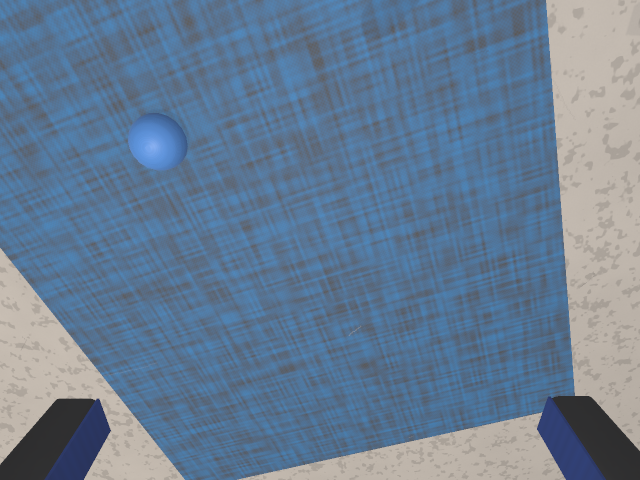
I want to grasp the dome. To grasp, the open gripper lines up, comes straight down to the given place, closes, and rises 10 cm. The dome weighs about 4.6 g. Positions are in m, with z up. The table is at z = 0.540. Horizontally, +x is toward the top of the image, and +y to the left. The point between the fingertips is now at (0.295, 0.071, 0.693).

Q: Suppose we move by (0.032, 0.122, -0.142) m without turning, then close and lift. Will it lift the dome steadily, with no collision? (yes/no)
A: no

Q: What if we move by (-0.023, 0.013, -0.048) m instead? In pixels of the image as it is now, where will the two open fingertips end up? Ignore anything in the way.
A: (152, 347) and (423, 345)
